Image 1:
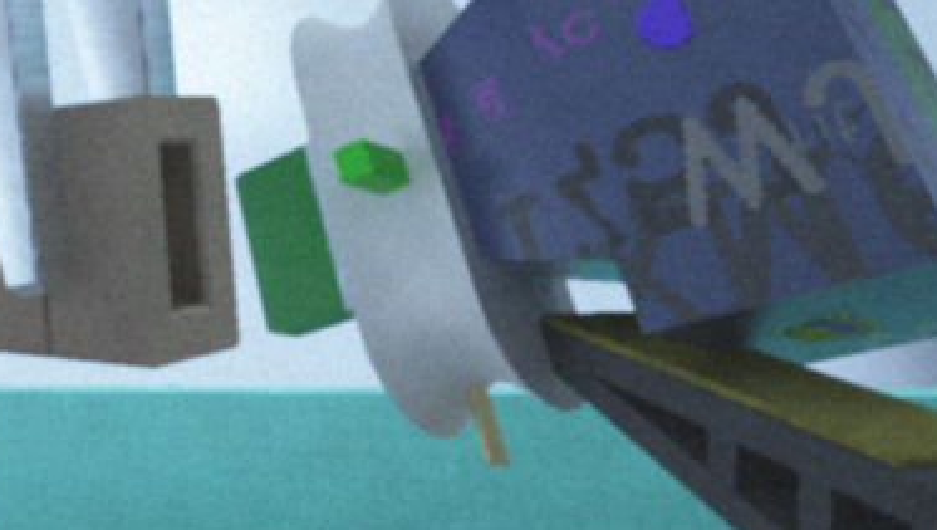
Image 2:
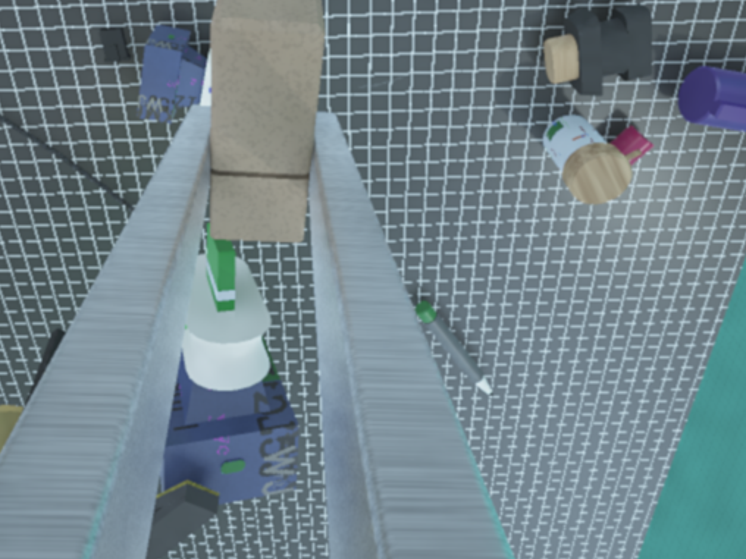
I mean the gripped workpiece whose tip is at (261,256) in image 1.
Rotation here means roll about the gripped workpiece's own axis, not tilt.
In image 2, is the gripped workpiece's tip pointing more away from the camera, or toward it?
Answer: Toward
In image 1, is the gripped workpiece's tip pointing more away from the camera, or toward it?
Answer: Away
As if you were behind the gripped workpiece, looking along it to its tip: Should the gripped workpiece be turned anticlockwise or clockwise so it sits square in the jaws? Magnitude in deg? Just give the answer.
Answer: 16 degrees anticlockwise
